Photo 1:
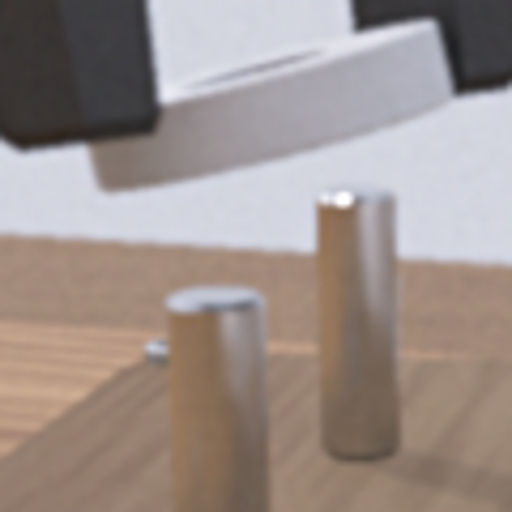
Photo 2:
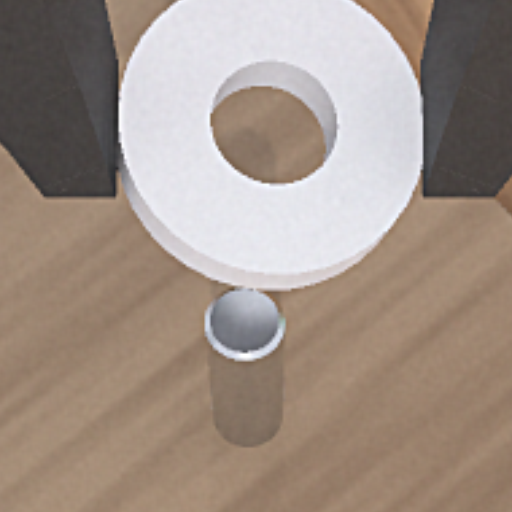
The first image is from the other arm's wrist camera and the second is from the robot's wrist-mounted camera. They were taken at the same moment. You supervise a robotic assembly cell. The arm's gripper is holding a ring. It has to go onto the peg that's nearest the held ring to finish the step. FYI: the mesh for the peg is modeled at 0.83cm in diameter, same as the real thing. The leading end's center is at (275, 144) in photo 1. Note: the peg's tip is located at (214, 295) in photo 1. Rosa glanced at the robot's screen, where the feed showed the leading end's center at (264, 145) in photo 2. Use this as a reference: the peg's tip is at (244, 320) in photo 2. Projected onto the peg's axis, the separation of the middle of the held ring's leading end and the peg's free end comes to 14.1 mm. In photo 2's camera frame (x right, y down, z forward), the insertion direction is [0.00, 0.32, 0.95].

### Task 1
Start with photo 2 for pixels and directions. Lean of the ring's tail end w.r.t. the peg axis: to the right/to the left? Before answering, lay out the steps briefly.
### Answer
Leading end at (264, 145)
10 mm back along its center line: (280, 107)
If it were straight, that would be at (264, 88)
The difference has a component of 16.0 px to the right
At about 11.04 px/mm, that's 16.0 / 11.04 = 1.4 mm
Its tail end leans asin(1.4 / 10) = 8° that way, so its leading end points to the left
=> Right
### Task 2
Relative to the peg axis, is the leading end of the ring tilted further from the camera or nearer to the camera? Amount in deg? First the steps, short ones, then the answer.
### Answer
Leading end at (264, 145)
10 mm back along its center line: (280, 107)
If it were straight, that would be at (264, 88)
The difference has a component of 17.2 px nearer to the camera
At about 9.66 px/mm, that's 17.2 / 9.66 = 1.8 mm
Its tail end leans asin(1.8 / 10) = 10° that way, so its leading end points further from the camera
=> Further, 10°
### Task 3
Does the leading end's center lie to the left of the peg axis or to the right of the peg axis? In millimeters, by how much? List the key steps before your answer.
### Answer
Leading end at (264, 145), peg at (244, 320)
Gap along the axis ≈ 14.1 mm
Pushed straight on, it lands at (265, 214)
Its miss has a component of 22.4 px to the right
Scale that way ≈ 9.67 px/mm
Offset = 22.4 / 9.67 = 2.3 mm
=> Right, 2.3 mm
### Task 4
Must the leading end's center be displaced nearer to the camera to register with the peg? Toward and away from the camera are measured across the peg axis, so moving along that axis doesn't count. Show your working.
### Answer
Photo 2: leading end at (264, 145), peg at (244, 320)
Photo 1: leading end at (275, 144), peg at (214, 295)
Let g be the gap along the axis, d the offset away from photo 2's camera, and s the offset to the right in photo 2
s ≈ 2.3 mm
In photo 2 it looks 16.7 mm out along the axis: 0.41 g + 0.91 d - 0.02 s = 16.7
In photo 1 it looks 11.7 mm out along the axis: 0.98 g - 0.16 d - 0.11 s = 11.7
Solving: g = 14.2 mm, d = 12.0 mm
=> Yes
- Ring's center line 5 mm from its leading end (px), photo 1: (259, 83)
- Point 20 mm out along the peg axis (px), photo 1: (207, 57)
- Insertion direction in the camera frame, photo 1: [0.04, 0.98, 0.20]
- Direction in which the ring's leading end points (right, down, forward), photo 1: [0.26, 0.96, 0.12]
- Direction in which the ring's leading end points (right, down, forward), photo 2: [-0.15, 0.14, 0.98]
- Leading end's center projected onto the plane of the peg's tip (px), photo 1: (280, 319)
